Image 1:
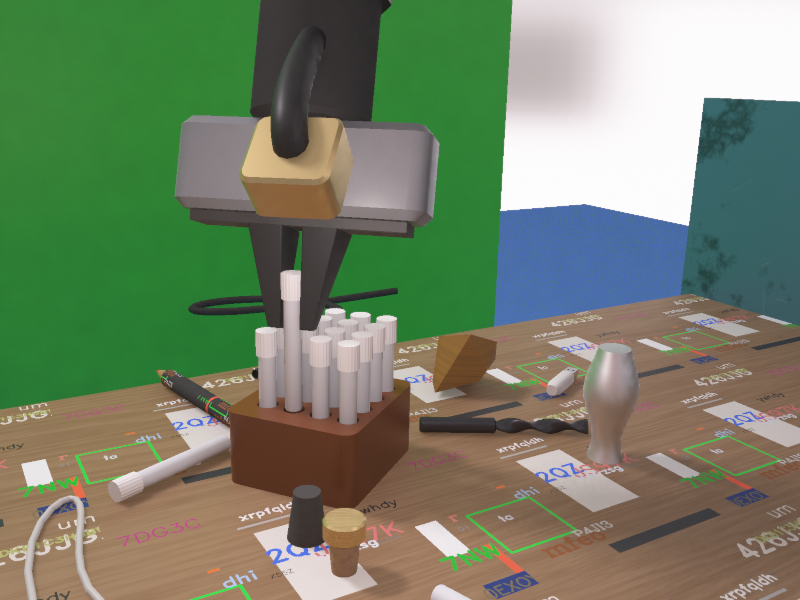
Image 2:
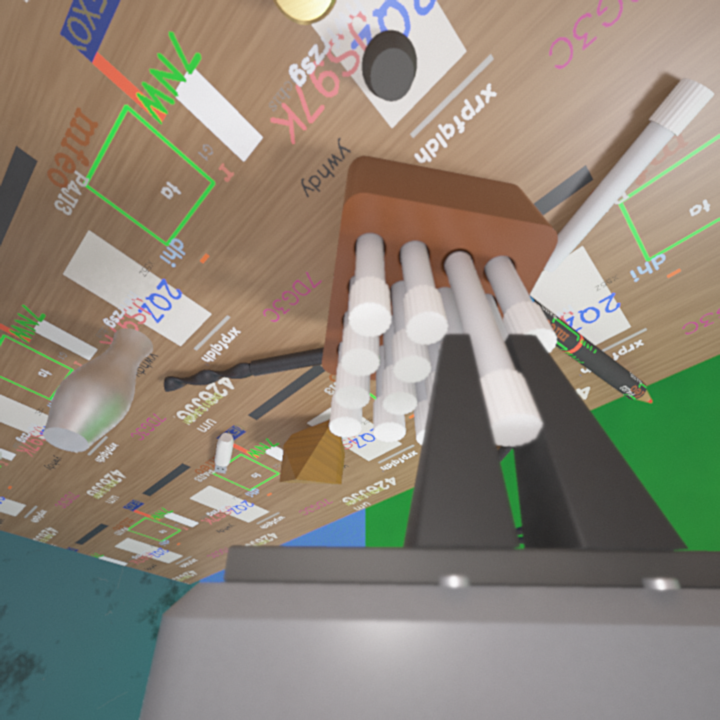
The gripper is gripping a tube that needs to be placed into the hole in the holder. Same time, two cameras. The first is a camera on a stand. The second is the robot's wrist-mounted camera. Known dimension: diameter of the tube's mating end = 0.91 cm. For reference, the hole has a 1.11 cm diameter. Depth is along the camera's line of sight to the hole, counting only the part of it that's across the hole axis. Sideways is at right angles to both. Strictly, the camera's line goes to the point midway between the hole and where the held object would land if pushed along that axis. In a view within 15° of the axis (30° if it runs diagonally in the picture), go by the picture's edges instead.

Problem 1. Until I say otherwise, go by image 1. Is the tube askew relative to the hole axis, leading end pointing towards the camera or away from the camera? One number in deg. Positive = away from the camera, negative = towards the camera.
0
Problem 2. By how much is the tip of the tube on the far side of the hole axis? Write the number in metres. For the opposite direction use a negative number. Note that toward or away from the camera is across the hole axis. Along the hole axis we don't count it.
-0.0005
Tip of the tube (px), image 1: [293, 408]
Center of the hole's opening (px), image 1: [294, 408]
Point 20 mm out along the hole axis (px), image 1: [293, 372]
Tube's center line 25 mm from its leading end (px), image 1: [293, 363]
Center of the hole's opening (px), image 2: [457, 263]
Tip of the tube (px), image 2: [457, 262]
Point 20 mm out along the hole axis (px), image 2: [468, 295]
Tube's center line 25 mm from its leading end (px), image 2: [471, 303]
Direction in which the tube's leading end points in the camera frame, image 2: [0.01, -0.68, 0.73]
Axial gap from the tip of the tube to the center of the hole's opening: 0.0002 m
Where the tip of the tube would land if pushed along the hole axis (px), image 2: [457, 262]
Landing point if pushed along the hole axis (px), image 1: [293, 409]
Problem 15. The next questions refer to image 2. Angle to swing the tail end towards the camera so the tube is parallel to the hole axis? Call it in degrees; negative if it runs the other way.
0
